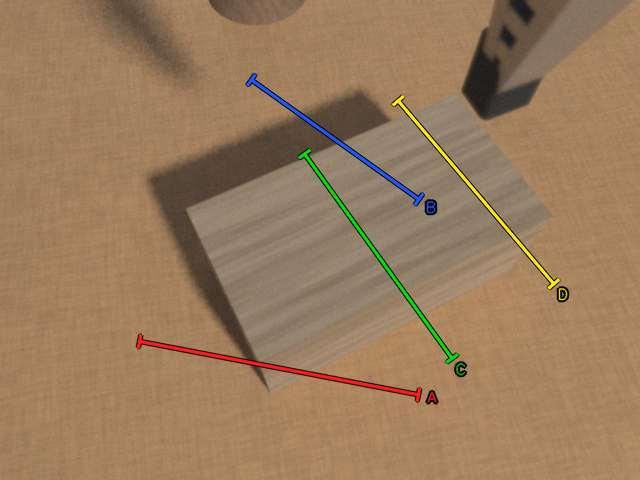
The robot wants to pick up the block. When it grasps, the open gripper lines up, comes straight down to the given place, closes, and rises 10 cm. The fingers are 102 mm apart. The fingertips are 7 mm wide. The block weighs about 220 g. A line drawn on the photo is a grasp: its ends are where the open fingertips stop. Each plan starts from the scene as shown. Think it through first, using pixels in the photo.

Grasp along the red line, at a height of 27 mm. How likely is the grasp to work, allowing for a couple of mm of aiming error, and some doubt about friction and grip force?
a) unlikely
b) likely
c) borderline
Open fingertips: [139, 341] and [418, 394]
Way in: clear.
The fingers overlap it by 24 mm from their tips.
They meet a corner or a slope.
That's too steep for friction to hold.
Answer: a

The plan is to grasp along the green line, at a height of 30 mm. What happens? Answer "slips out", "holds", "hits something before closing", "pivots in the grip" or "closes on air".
Open fingertips: [304, 153] and [452, 358]
Way in: clear.
The fingers overlap it by 21 mm from their tips.
Width at the pads: 62 mm
Once gripped, the pads press on it head-on.
Weight: about 220 g
Center of mass: [363, 243], 1 mm horizontally from the middle of where it's gripped
The pads can hold that.
Answer: holds

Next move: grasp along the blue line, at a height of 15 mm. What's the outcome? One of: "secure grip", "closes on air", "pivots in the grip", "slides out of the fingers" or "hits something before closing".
Open fingertips: [251, 79] and [418, 199]
Way in: a finger hits the block at [442, 146].
Answer: hits something before closing
